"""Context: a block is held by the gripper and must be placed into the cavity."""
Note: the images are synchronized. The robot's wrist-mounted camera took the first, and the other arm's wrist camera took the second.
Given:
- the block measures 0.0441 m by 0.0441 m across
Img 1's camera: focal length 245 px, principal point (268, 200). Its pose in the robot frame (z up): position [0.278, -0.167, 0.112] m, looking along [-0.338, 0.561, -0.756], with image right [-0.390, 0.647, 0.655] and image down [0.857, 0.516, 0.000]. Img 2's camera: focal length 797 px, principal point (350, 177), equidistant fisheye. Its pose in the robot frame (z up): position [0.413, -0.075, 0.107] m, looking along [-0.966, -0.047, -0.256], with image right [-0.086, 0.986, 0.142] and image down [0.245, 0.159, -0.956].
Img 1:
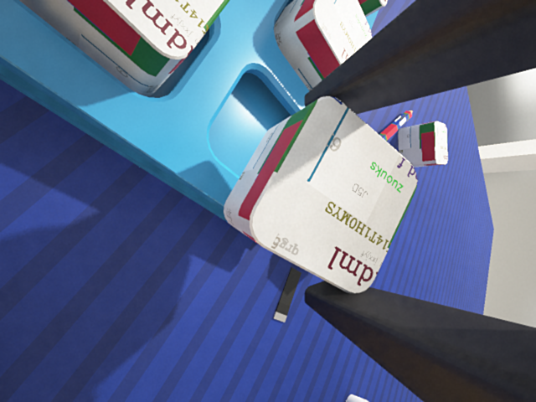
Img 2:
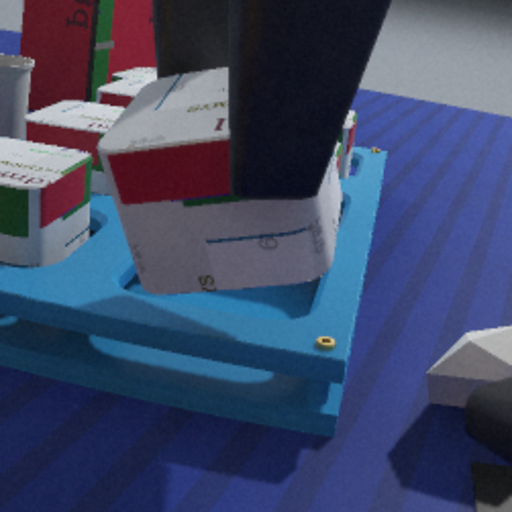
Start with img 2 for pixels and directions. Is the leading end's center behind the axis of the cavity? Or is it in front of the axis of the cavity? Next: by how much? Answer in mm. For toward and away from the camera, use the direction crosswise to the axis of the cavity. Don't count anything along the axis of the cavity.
29.8 mm in front
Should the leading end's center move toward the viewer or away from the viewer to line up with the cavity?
Away
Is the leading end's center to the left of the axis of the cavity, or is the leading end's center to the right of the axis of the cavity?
Right
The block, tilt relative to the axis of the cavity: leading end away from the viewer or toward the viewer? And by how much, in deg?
10.4° away
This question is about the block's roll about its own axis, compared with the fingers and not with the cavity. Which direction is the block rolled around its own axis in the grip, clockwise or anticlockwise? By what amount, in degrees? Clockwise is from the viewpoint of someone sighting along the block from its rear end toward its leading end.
29.9° clockwise
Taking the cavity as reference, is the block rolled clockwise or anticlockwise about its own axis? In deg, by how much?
1.6° anticlockwise
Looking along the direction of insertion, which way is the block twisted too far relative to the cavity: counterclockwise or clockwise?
counterclockwise
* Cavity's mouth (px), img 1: (269, 136)
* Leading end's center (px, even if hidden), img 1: (290, 195)
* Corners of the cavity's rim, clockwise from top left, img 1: (255, 56), (315, 131), (282, 208), (201, 143)
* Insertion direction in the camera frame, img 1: [-0.66, 0.00, 0.76]
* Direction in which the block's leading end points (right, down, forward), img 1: [-0.35, -0.05, 0.94]
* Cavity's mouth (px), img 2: (226, 267)
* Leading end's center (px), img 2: (246, 237)
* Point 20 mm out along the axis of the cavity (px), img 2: (233, 199)
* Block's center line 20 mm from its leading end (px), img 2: (227, 162)
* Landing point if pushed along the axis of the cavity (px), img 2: (238, 315)
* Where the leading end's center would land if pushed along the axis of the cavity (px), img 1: (259, 196)
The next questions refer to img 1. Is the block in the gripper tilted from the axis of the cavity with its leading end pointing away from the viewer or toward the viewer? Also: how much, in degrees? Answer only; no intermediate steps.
20.6° away
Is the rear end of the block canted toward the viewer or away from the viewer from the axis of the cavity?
Toward
